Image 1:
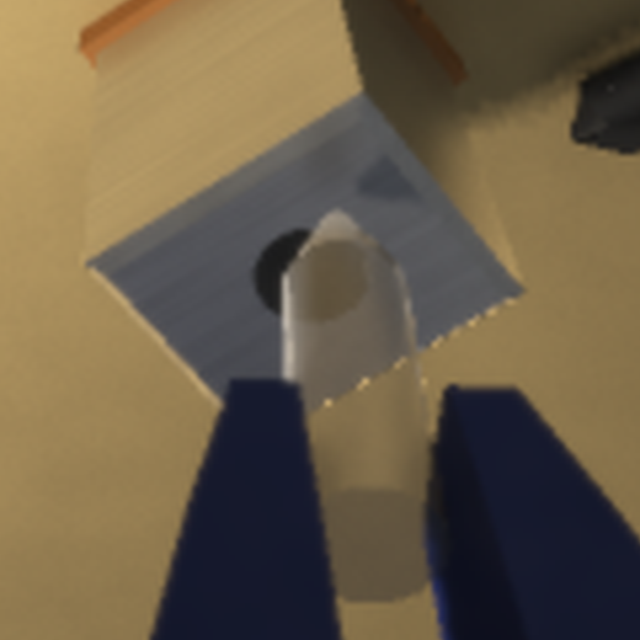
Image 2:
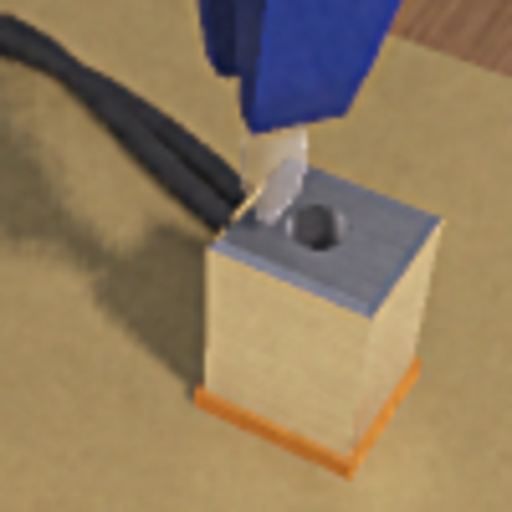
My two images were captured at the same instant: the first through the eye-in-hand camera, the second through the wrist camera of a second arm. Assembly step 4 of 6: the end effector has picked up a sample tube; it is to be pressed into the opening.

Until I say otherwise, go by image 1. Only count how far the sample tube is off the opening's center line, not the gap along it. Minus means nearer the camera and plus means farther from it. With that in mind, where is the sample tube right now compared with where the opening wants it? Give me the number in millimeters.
-9.0 mm
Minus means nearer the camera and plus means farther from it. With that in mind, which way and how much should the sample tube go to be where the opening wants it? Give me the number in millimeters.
+9.0 mm
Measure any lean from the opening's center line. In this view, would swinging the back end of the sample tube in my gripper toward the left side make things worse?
Yes
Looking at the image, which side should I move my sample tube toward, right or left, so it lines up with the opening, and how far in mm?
Left, 3.2 mm
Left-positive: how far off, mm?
-3.2 mm
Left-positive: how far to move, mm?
3.2 mm
